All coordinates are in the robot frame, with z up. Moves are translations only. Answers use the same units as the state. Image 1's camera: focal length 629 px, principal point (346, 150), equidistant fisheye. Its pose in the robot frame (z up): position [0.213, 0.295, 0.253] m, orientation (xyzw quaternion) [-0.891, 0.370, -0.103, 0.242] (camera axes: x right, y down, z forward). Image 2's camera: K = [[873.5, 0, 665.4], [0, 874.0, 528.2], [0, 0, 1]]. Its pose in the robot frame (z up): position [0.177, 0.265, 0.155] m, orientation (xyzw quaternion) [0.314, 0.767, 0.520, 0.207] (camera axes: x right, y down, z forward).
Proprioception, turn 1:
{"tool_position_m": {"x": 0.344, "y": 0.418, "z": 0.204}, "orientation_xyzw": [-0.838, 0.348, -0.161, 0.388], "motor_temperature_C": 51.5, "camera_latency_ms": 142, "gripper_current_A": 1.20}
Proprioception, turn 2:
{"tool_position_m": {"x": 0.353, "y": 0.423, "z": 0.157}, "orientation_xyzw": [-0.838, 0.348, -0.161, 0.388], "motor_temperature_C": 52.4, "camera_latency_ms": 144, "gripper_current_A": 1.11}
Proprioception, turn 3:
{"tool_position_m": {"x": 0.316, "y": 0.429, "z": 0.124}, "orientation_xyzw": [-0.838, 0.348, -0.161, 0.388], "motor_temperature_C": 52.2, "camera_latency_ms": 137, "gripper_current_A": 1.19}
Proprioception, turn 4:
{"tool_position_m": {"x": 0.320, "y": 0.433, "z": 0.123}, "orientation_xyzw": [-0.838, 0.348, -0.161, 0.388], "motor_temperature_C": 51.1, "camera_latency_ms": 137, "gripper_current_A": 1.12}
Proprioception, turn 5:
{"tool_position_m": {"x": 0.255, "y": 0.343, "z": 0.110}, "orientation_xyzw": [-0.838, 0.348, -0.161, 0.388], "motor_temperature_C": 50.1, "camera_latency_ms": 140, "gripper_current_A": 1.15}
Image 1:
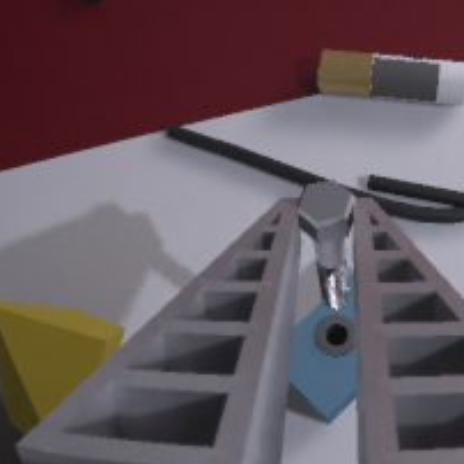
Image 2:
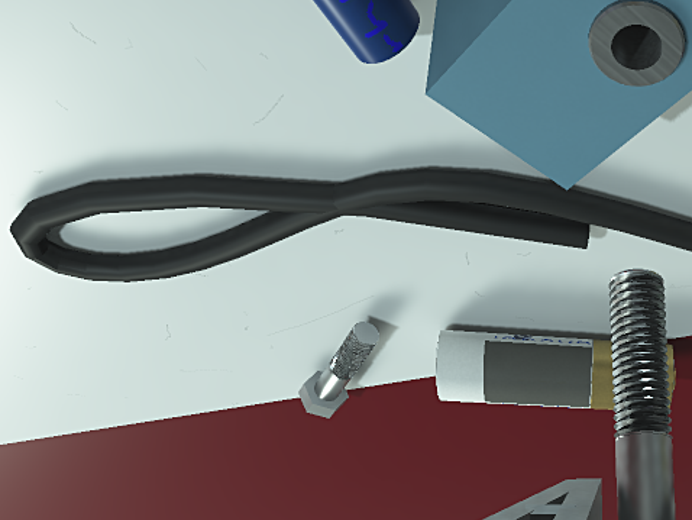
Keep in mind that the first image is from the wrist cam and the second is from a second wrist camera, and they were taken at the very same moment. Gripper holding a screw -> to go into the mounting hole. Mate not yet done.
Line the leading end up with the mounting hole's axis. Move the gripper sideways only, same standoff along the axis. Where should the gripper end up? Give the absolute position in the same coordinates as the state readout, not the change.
{"x": 0.255, "y": 0.343, "z": 0.110}

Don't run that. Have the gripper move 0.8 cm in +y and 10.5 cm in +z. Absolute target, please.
{"x": 0.255, "y": 0.351, "z": 0.215}

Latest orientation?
[-0.838, 0.348, -0.161, 0.388]
